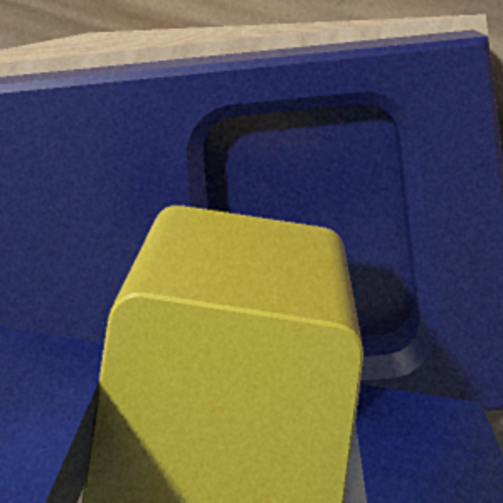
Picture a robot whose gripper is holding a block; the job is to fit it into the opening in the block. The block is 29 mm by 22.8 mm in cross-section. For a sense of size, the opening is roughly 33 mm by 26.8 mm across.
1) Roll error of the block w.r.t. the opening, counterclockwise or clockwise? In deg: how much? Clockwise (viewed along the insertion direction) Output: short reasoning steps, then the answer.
Across its leading end, its midline runs from [139, 325] to [330, 355]
Matched to the opening, that would run from [139, 349] to [331, 331]
So it's rolled about 14° clockwise
Answer: clockwise, 14 degrees
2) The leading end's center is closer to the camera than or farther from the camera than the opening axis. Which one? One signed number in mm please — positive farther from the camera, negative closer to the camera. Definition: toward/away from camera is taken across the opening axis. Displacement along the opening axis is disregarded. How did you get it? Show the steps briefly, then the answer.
Leading end at [234, 340], opening at [310, 239]
Gap along the axis ≈ 11.2 mm
Pushed straight in, it lands at [240, 299]
Its miss has a component of 64.2 px farther from the camera
Scale that way ≈ 7.79 px/mm
Offset = 64.2 / 7.79 = 8.2 mm
Answer: 8.2
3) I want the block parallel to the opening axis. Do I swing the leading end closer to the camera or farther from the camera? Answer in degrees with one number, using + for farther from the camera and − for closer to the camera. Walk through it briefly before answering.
Leading end at [234, 340]
20 mm back along its center line: [220, 441]
If it were straight, that would be at [220, 441]
The difference has a component of 0.0 px farther from the camera
At about 11.08 px/mm, that's 0.0 / 11.08 = 0.0 mm
Its rear end leans asin(0.0 / 20) = 0° that way
Answer: 0
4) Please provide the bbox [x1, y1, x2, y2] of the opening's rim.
[198, 103, 426, 377]
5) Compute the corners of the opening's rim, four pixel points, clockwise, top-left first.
[198, 123], [397, 103], [426, 358], [222, 377]
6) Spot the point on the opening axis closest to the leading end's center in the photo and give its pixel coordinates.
[313, 272]
